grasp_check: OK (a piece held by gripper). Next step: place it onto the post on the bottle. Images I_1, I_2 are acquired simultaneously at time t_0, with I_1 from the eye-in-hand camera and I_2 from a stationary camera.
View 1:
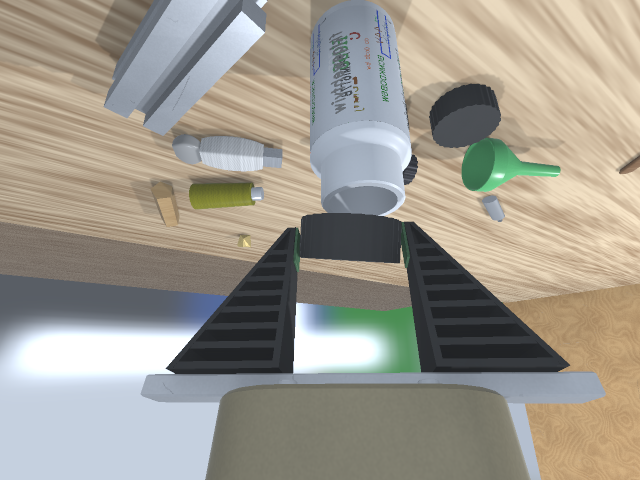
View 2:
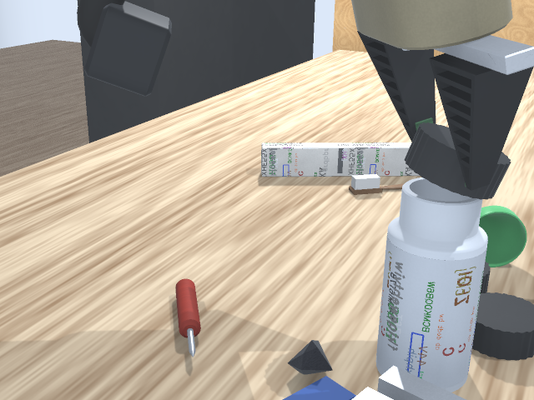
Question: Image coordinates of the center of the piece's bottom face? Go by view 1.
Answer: (350, 220)

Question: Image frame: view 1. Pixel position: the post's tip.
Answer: (362, 203)

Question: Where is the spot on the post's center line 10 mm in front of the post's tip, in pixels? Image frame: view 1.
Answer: (364, 226)

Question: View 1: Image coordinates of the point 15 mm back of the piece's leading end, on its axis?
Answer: (348, 258)

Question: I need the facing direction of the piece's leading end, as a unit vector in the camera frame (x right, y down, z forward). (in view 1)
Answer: [0.06, -1.00, 0.07]

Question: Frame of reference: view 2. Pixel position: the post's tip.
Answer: (442, 189)

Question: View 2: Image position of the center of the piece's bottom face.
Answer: (448, 176)

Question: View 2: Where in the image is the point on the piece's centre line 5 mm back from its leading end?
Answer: (453, 166)

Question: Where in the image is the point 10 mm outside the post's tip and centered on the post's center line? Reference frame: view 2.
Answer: (444, 167)

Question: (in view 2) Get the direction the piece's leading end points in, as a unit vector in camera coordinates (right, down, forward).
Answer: [-0.31, 0.87, 0.38]

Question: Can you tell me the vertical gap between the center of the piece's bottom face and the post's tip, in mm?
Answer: 8 mm

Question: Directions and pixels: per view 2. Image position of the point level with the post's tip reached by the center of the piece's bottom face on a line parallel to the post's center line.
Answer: (446, 193)

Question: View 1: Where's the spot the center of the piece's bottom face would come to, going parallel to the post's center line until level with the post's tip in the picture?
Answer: (349, 203)

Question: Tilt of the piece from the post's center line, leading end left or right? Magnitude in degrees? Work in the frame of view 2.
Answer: Left, 17°

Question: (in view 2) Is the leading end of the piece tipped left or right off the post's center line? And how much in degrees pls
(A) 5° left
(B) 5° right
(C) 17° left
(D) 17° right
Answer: C

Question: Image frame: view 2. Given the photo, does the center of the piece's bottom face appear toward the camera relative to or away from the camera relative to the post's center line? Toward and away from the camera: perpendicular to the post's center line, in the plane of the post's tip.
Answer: Toward

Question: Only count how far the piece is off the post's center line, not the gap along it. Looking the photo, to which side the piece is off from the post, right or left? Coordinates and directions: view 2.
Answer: Right

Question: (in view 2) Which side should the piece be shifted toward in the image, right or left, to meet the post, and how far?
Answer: Left, 2 mm

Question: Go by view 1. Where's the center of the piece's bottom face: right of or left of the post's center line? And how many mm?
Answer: Left, 5 mm
